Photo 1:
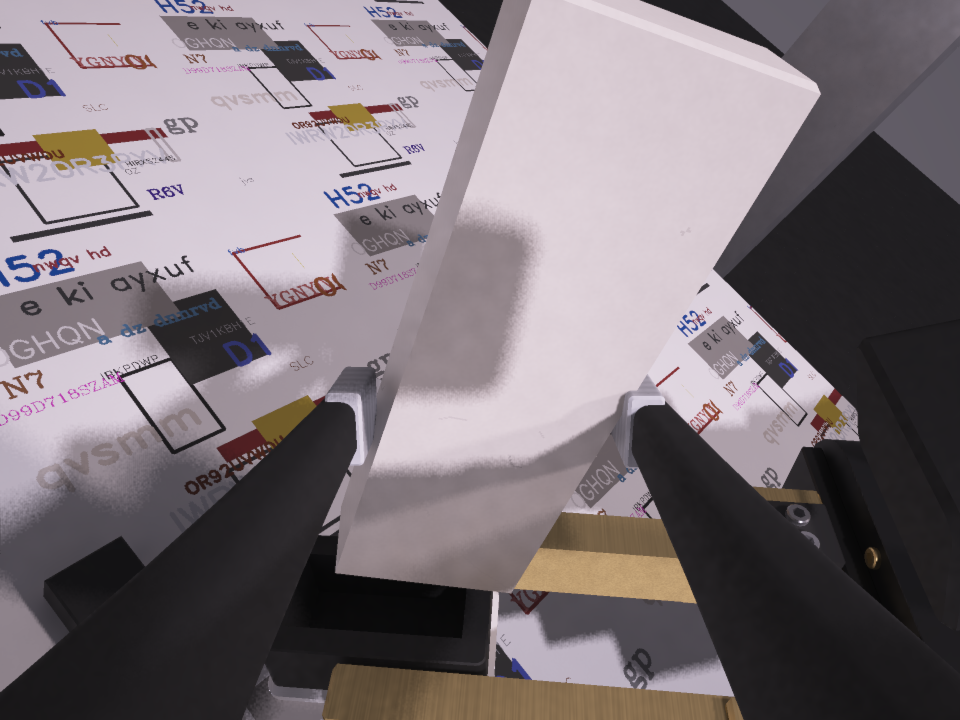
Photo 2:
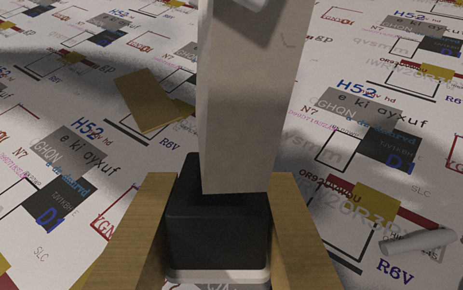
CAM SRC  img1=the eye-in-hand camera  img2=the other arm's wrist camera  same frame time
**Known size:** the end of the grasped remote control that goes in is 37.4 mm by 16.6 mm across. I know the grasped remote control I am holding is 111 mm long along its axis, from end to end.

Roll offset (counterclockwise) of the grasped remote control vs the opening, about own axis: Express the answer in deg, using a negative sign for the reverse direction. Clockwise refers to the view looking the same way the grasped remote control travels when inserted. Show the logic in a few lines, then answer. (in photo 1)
Across its leading end, its midline runs from (341, 541) to (502, 561)
Matched to the opening, that would run from (343, 530) to (502, 572)
So it's rolled about 9° counterclockwise
Final answer: 9
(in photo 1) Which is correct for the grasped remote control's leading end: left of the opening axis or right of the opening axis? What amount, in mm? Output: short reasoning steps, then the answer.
Leading end at (424, 551), opening at (380, 593)
Gap along the axis ≈ 14.6 mm
Pushed straight in, it lands at (428, 587)
Its miss has a component of 48.1 px right
Scale that way ≈ 4.43 px/mm
Offset = 48.1 / 4.43 = 10.9 mm
Final answer: right, 10.9 mm
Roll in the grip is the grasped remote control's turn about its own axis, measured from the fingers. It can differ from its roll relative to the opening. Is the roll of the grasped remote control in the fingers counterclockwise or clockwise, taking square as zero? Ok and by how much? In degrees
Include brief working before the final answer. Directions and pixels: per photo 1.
Across its leading end, its midline runs from (341, 541) to (502, 561)
Square in the fingers, that would run from (342, 533) to (502, 569)
So it's rolled about 6° counterclockwise
Final answer: counterclockwise, 6°
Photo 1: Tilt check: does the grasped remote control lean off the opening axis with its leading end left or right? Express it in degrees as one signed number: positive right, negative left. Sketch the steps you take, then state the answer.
Leading end at (424, 551)
50 mm back along its center line: (502, 381)
If it were straight, that would be at (406, 384)
The difference has a component of 96.6 px right
At about 5.84 px/mm, that's 96.6 / 5.84 = 16.5 mm
Its back end leans asin(16.5 / 50) = 19° that way, so its leading end points left
Final answer: -19
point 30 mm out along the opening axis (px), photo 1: (364, 515)
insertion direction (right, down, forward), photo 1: [0.01, 0.74, 0.67]
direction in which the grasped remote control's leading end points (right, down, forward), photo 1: [-0.32, 0.75, 0.58]
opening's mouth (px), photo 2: (219, 176)
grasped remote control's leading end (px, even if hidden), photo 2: (225, 148)
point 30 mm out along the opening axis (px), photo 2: (218, 92)
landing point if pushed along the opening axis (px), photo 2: (225, 191)
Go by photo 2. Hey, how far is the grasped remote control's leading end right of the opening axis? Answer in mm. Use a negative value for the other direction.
2.2
